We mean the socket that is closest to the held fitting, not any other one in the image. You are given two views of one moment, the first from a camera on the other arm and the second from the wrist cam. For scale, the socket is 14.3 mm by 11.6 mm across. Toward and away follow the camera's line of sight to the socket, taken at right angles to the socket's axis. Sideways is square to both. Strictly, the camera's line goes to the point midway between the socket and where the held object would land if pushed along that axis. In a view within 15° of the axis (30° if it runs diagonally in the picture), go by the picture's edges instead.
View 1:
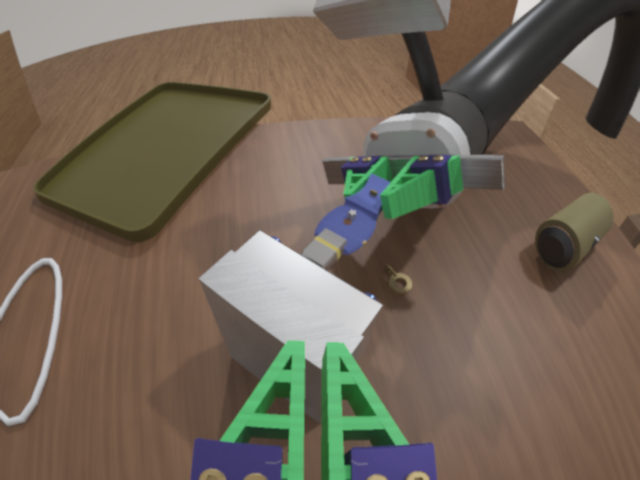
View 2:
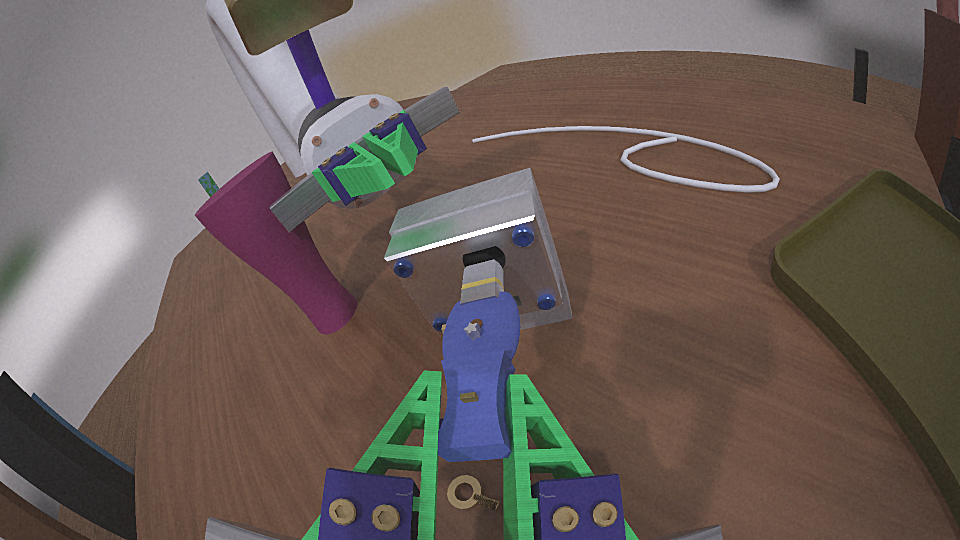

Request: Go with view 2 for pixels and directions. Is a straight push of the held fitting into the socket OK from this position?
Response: Yes. It's lined up and straight, so push it straight in.
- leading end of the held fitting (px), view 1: (311, 264)
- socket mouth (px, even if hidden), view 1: (303, 273)
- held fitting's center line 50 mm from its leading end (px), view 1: (374, 197)
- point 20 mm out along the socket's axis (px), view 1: (333, 242)
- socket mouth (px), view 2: (484, 260)
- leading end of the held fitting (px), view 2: (483, 270)
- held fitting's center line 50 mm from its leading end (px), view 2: (475, 416)
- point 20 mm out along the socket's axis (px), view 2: (481, 304)
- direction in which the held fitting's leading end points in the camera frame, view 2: [0.04, -0.67, 0.75]
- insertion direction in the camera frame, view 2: [0.04, -0.67, 0.74]
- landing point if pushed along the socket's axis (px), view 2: (484, 259)
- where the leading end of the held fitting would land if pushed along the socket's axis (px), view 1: (303, 273)
